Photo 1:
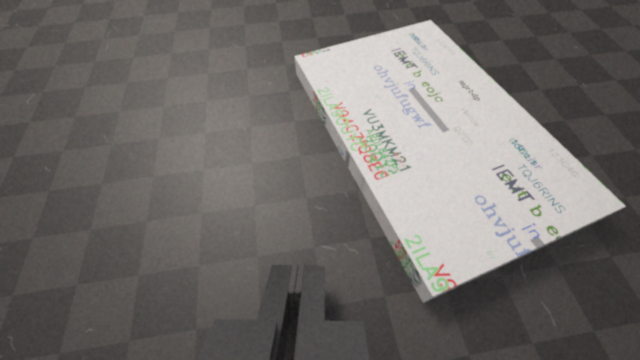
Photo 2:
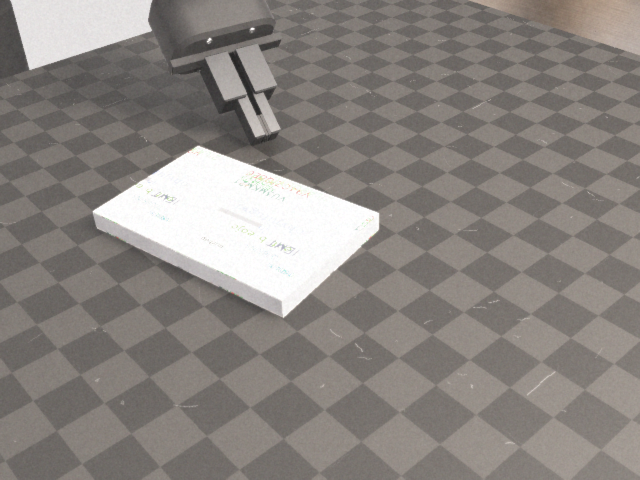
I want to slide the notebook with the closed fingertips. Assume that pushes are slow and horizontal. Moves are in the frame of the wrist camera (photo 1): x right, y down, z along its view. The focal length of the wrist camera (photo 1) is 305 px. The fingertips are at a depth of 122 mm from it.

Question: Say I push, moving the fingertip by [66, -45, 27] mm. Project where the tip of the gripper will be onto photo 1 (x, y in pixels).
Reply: [437, 167]

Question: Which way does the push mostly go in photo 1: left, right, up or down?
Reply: right

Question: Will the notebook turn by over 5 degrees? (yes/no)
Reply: yes

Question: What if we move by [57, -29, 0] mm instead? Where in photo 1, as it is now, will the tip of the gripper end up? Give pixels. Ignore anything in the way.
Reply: [440, 206]

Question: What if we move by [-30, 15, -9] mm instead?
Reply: [215, 328]

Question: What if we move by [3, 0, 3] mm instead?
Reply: [307, 276]

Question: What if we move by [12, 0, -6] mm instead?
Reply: [329, 283]

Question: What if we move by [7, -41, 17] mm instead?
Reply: [316, 176]

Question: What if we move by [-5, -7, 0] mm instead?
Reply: [287, 262]
